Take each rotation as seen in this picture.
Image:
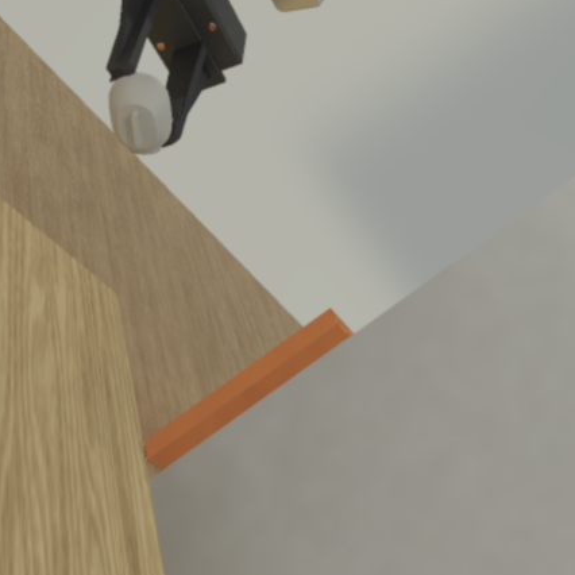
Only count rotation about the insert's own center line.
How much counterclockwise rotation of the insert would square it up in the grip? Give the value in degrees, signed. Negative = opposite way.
26
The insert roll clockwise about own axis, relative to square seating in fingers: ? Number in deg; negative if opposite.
26
